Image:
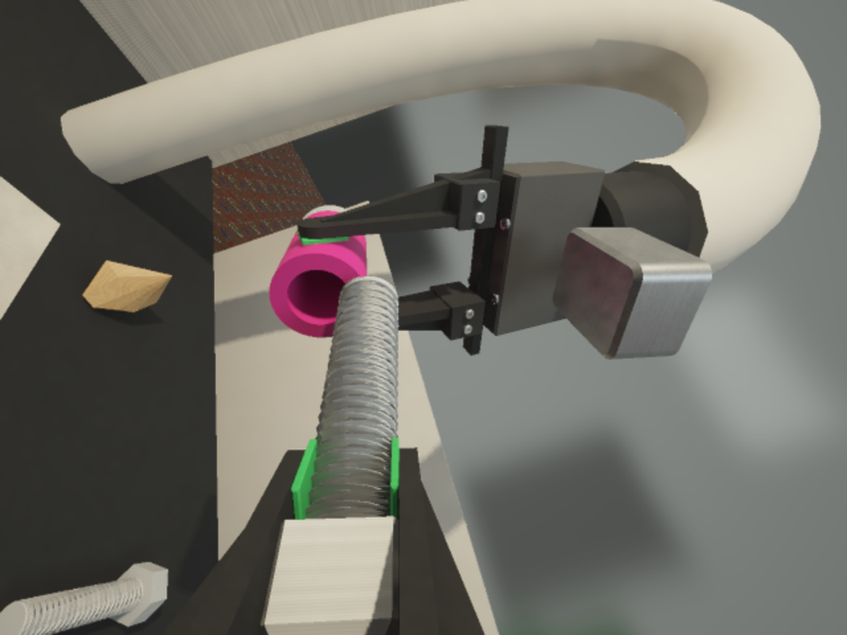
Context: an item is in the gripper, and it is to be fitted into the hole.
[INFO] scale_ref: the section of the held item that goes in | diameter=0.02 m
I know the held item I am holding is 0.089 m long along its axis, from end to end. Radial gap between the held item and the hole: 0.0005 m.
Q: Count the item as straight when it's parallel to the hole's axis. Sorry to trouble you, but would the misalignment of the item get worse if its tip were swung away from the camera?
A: No
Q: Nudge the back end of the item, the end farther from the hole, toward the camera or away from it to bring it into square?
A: Toward the camera
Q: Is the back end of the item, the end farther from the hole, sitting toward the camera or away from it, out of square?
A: Away from it
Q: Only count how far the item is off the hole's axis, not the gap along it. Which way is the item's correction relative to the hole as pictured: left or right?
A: Left
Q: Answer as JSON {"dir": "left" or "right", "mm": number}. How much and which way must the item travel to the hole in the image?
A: {"dir": "left", "mm": 16.5}
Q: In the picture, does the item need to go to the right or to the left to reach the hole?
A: It needs to go to the left.
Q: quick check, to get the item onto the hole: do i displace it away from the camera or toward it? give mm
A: away from the camera, 3.6 mm
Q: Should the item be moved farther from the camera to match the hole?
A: Yes
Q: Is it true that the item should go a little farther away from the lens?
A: Yes
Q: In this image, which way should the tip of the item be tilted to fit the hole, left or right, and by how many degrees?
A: Left, 2.0 degrees
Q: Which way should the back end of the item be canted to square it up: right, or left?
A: It should be canted right.
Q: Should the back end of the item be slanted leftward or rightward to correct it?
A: It should be slanted rightward.
